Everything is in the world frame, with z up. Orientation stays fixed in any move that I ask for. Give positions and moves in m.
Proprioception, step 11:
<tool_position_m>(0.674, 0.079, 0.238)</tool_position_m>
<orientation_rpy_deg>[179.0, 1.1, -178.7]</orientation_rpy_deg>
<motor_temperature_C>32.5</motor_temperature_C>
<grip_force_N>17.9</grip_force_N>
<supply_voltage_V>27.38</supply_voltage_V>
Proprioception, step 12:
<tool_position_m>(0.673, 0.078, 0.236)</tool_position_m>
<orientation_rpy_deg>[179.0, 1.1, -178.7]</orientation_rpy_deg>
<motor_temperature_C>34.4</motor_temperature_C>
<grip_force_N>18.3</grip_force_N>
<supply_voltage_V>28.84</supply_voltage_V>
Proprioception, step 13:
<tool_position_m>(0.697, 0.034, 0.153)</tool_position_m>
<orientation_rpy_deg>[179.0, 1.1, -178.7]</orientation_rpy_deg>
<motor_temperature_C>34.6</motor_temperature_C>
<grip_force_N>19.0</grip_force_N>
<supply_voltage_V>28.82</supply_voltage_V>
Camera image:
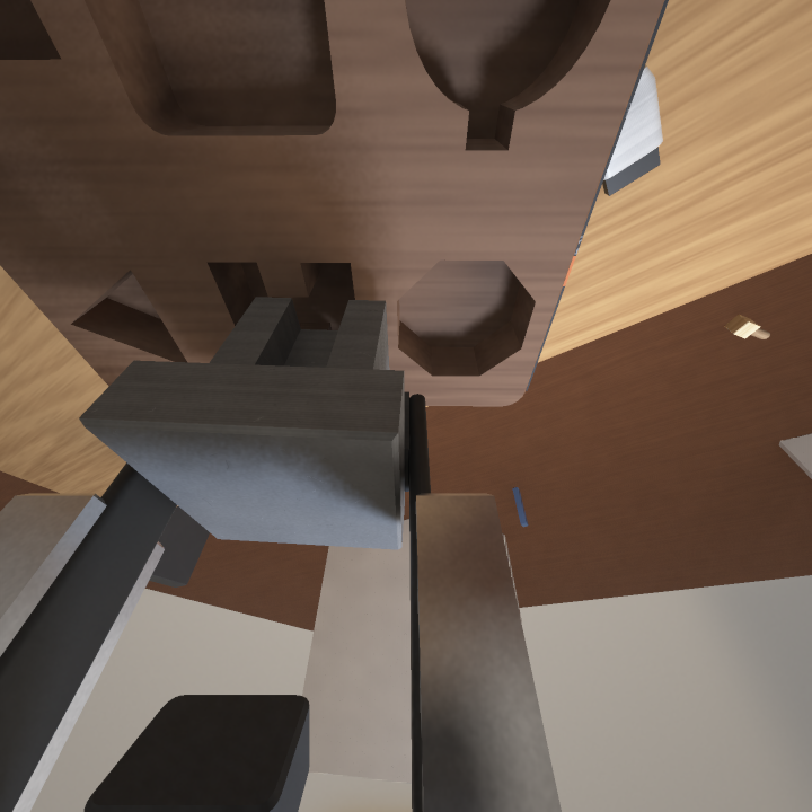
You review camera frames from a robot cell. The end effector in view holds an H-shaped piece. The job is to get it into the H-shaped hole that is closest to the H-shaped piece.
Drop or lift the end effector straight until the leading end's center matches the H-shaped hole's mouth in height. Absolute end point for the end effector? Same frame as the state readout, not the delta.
(0.697, 0.034, 0.146)
